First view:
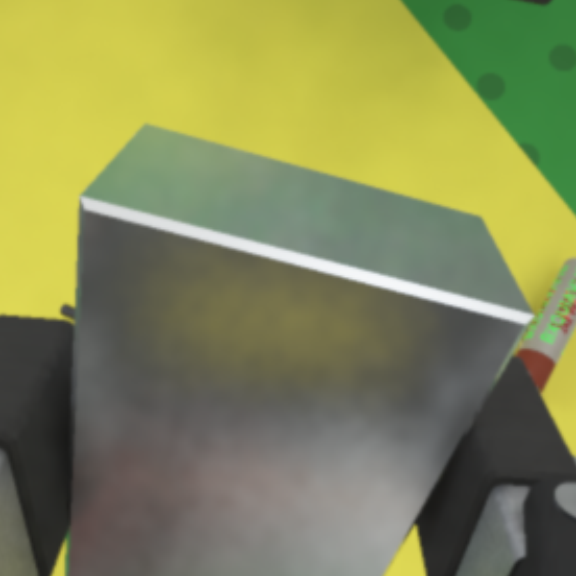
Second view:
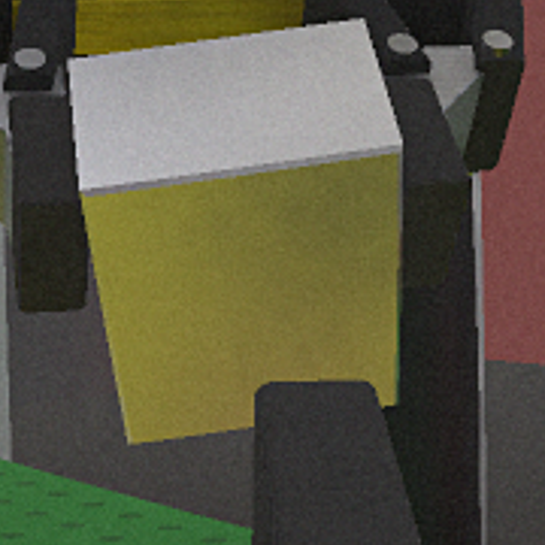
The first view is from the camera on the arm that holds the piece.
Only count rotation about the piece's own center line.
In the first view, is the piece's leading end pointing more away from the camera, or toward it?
Away
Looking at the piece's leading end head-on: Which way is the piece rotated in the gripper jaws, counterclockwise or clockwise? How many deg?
Counterclockwise, 9°
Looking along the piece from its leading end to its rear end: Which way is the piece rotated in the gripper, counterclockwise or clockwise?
Counterclockwise
